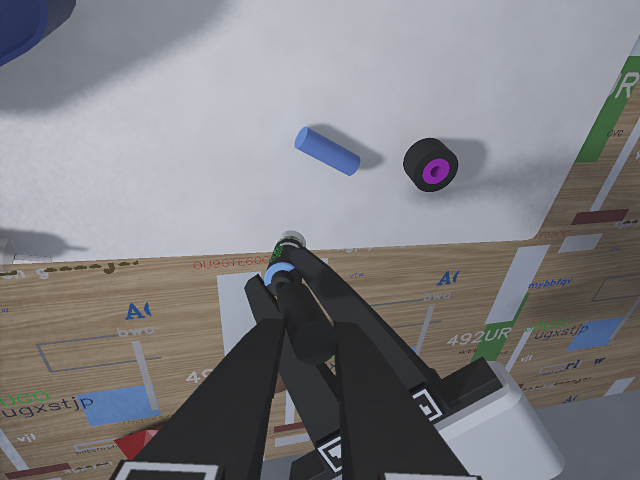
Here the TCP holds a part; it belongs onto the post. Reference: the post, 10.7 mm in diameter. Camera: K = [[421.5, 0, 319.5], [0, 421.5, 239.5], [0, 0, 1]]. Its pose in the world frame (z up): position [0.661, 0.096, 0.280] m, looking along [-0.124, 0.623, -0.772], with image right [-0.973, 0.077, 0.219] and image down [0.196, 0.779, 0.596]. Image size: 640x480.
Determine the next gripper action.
Tilt the part's tail end 10° left and 8° to the far side, pivoting on its leading end. Shift the part 6.3 mm left and 0.9 mm to the near side. Then guide it straight on.
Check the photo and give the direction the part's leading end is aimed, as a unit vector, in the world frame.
[0.05, 0.45, -0.89]
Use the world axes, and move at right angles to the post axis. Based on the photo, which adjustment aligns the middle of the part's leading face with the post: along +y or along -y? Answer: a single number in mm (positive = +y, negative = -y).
-2.4
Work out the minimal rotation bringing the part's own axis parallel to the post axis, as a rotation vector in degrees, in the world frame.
[-4, 11, 6]
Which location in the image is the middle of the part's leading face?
(294, 297)
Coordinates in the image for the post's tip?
(280, 291)
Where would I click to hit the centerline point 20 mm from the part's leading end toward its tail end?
(301, 313)
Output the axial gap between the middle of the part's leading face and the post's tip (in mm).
1.8 mm
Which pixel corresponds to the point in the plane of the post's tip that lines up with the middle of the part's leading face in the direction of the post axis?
(294, 296)
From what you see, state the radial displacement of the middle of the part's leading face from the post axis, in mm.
6.3 mm
